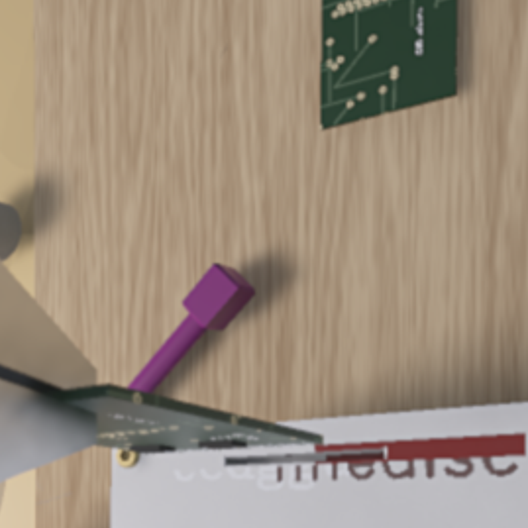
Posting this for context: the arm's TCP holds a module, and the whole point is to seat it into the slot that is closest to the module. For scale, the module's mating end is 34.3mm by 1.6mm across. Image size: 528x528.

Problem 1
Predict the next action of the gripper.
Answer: It's lined up and straight, so slide it straight in.

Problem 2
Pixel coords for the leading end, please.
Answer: (232, 445)

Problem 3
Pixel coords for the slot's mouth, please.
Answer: (299, 457)

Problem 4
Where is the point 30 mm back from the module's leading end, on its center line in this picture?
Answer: (141, 429)

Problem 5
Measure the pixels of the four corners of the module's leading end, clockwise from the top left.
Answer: (153, 446), (324, 434), (324, 444), (153, 454)

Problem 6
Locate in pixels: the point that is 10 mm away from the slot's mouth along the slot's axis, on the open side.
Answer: (278, 453)

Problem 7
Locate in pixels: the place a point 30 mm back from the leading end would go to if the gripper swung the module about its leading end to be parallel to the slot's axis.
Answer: (141, 427)

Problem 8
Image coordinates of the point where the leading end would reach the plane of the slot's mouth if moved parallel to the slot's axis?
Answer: (299, 458)

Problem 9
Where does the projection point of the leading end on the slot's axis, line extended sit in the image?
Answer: (232, 444)
